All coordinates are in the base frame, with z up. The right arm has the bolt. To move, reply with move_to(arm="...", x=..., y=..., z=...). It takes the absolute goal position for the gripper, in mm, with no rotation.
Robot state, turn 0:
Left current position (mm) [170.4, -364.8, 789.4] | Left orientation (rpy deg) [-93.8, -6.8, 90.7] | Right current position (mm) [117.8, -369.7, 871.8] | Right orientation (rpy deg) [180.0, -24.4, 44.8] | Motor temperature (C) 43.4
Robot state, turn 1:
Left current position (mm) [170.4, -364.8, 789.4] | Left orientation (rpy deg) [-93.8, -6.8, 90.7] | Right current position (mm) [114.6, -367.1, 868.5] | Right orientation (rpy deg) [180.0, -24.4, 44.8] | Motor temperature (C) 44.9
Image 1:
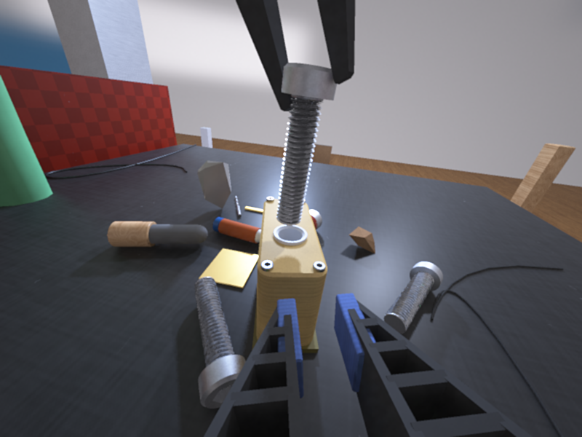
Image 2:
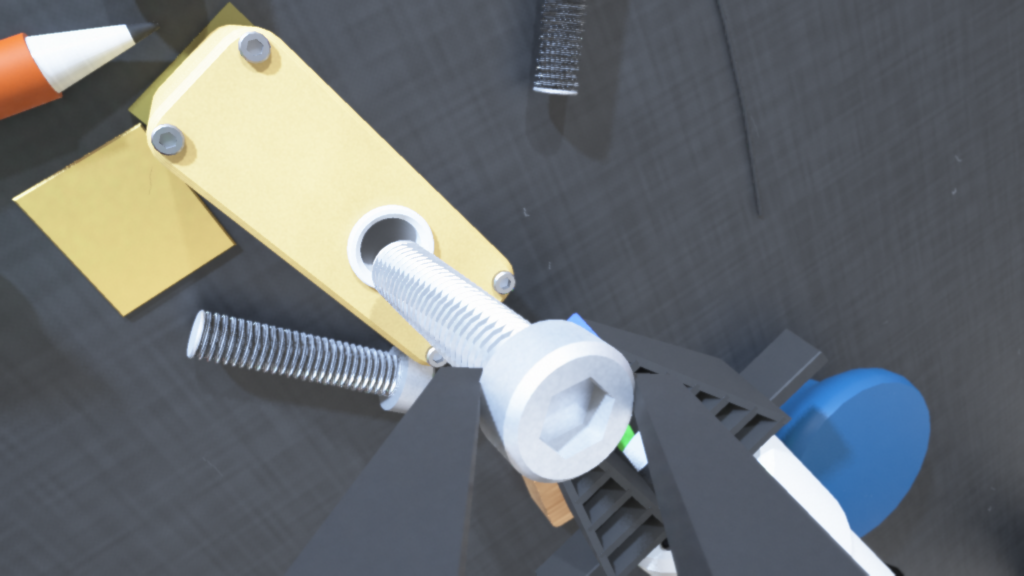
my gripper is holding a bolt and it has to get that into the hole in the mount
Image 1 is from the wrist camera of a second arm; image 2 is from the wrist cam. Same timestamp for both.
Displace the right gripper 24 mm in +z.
move_to(arm="right", x=114.6, y=-367.1, z=892.5)
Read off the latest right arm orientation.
[180.0, -24.4, 44.8]
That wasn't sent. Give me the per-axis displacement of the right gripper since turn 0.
[-3.2, 2.6, -3.3]
